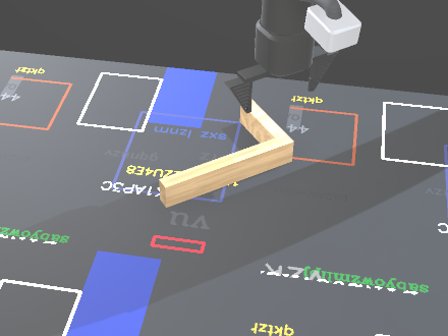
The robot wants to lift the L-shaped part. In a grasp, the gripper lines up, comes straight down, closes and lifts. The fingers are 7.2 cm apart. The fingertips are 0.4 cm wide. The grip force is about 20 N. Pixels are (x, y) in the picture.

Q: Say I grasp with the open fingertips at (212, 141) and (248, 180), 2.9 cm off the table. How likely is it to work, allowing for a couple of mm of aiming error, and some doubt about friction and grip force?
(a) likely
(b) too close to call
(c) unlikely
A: b
